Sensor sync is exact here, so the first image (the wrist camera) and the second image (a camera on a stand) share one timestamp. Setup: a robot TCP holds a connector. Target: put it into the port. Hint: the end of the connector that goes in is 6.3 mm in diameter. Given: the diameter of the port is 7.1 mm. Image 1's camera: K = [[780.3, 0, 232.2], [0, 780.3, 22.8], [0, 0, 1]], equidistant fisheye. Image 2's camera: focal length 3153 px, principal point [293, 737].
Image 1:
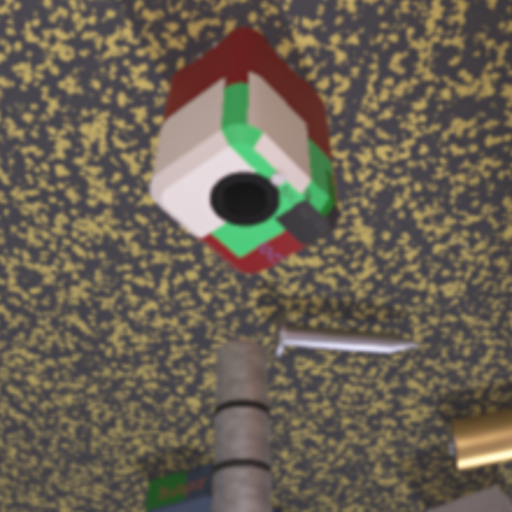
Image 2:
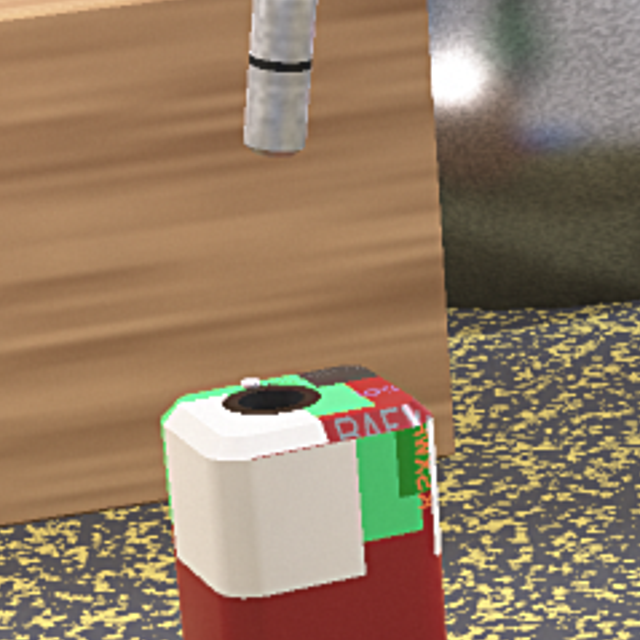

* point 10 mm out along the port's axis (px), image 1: [243, 245]
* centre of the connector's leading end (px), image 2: [273, 152]
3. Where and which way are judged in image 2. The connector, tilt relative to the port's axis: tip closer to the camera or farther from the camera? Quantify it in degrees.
farther, 1.7 deg
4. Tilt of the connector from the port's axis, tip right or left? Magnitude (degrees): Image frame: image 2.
left, 8.9 deg
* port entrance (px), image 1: [244, 199]
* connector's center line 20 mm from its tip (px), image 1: [242, 496]
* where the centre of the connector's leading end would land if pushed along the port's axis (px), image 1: [245, 212]
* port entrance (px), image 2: [271, 399]
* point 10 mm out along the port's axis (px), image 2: [263, 308]
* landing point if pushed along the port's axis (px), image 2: [294, 400]
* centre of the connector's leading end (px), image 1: [241, 347]
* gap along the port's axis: 26.5 mm
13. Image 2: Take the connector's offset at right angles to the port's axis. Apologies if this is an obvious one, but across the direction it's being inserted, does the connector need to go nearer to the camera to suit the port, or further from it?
further
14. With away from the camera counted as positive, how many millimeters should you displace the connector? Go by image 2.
0.8 mm
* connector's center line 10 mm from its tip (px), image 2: [280, 55]
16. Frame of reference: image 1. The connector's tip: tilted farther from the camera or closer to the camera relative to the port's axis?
closer
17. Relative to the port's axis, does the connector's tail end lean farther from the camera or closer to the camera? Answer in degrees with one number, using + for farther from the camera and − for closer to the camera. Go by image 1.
8.9
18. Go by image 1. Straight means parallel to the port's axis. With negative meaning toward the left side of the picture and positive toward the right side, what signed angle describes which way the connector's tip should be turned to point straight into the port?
+1.7°
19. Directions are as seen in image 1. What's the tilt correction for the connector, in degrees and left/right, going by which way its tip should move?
1.7° right
